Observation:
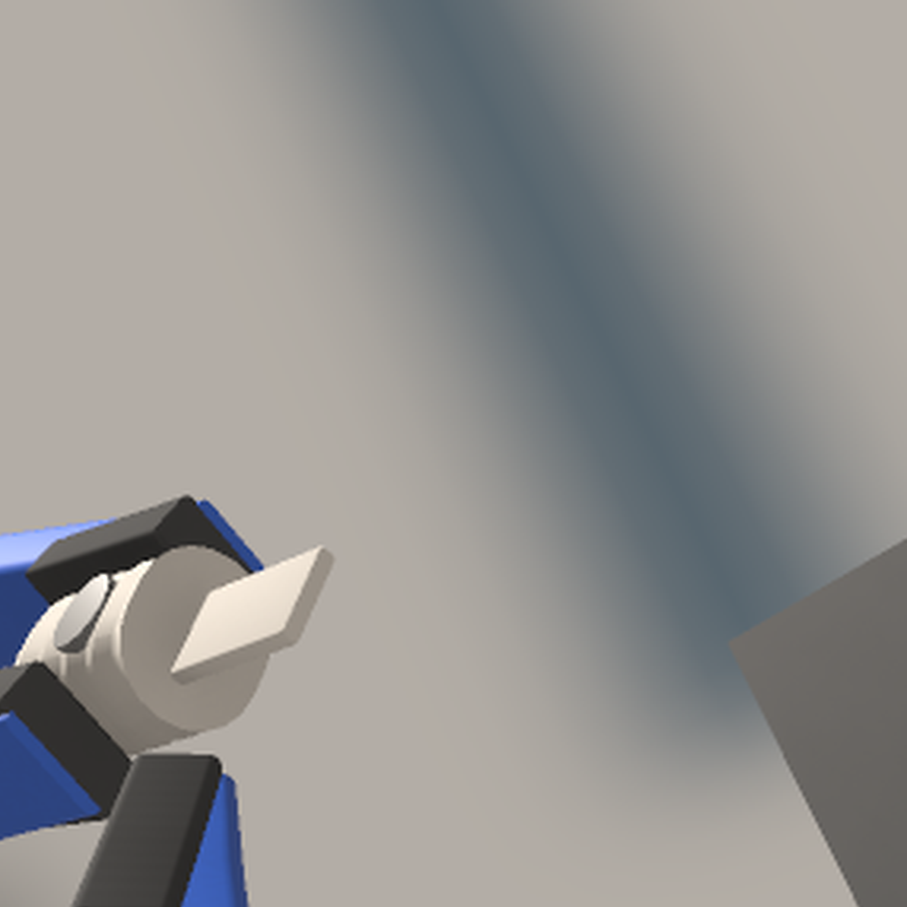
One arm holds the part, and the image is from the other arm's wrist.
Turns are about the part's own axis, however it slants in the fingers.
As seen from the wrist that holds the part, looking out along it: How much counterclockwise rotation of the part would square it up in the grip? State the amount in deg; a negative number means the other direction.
+13

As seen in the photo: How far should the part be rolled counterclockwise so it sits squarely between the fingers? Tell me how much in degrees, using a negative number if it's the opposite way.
-13

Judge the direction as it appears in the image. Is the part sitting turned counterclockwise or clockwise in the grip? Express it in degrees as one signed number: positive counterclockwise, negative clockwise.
+13

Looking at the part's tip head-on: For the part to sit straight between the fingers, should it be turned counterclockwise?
No
